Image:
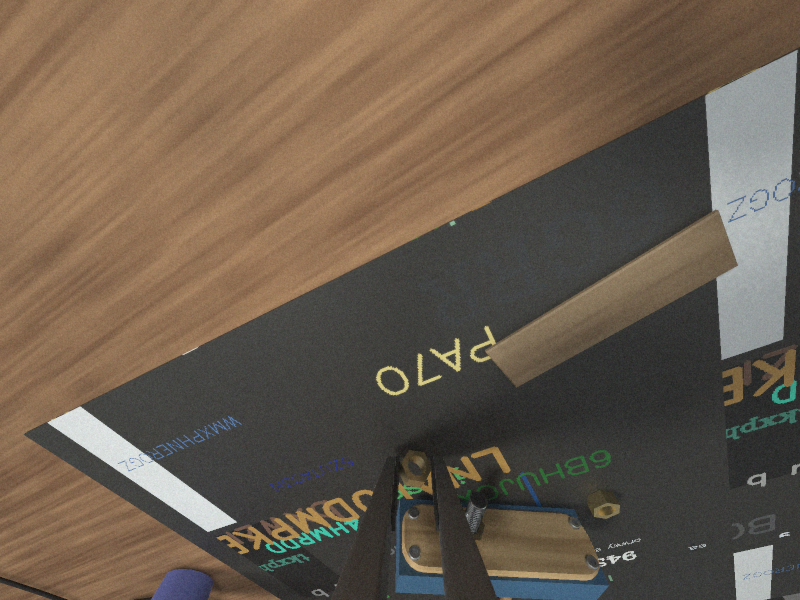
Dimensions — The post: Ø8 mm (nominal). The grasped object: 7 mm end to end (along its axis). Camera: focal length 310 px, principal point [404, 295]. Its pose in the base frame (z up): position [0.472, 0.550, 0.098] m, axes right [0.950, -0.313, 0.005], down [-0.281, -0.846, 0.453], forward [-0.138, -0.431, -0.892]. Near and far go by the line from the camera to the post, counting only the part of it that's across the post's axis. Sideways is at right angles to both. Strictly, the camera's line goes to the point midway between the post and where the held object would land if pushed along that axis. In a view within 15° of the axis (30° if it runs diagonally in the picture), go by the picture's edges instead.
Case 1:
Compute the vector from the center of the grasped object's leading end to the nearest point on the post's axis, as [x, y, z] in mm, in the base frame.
[27.4, -12.6, 8.9]
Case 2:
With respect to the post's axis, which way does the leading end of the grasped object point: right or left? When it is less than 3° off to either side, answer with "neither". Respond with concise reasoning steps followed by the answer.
Leading end at [412, 471]
10 mm back along its center line: [419, 462]
If it were straight, that would be at [415, 457]
The difference has a component of 5.2 px right
At about 2.28 px/mm, that's 5.2 / 2.28 = 2.3 mm
Its tail end leans asin(2.3 / 10) = 13° that way, so its leading end points left
Answer: left
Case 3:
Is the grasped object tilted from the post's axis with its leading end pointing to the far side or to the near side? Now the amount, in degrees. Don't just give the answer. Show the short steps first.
Leading end at [412, 471]
10 mm back along its center line: [419, 462]
If it were straight, that would be at [415, 457]
The difference has a component of 2.2 px to the near side
At about 2.0 px/mm, that's 2.2 / 2.0 = 1.1 mm
Its tail end leans asin(1.1 / 10) = 6° that way, so its leading end points to the far side
Answer: 6° to the far side
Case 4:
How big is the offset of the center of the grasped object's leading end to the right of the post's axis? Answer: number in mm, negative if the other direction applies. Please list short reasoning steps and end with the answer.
Leading end at [412, 471], post at [478, 499]
Gap along the axis ≈ 3.3 mm
Pushed straight on, it lands at [411, 476]
Its miss has a component of 72.0 px left
Scale that way ≈ 2.3 px/mm
Offset = 72.0 / 2.3 = 31.3 mm
Answer: -31.3
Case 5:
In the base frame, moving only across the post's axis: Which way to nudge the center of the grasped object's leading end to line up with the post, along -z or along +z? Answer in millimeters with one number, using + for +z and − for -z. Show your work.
Move right ≈ 31.4 mm, along [0.84, -0.39, 0.37]
Move to the far side ≈ 2.8 mm, along [0.33, -0.15, -0.93]
z: 31.4 × 0.37 + 2.8 × -0.93 = 9.0 mm
Answer: 9.0
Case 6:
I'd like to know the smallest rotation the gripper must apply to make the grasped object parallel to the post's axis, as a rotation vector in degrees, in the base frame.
[-10, 5, 10]
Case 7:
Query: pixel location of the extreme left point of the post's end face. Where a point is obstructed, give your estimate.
[470, 496]
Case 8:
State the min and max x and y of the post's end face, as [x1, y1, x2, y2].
[470, 491, 487, 508]
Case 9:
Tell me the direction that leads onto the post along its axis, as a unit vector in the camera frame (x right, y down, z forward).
[-0.11, 0.89, 0.45]
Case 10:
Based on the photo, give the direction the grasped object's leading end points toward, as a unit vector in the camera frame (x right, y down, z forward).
[-0.28, 0.75, 0.59]
